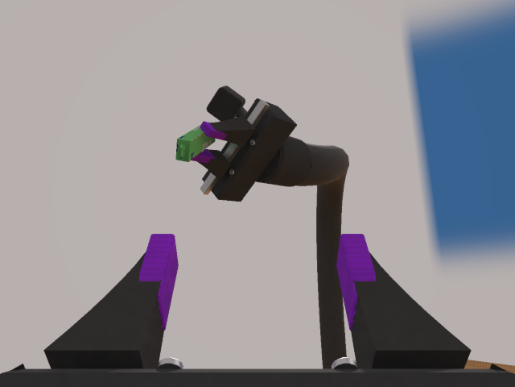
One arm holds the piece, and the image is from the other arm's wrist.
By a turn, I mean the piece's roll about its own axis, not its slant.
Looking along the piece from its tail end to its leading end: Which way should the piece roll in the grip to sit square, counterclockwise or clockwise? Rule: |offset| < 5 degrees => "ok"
counterclockwise

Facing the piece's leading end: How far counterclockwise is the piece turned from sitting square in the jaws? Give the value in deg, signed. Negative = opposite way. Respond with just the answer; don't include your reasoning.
27

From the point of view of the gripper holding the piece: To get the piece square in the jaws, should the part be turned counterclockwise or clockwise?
counterclockwise
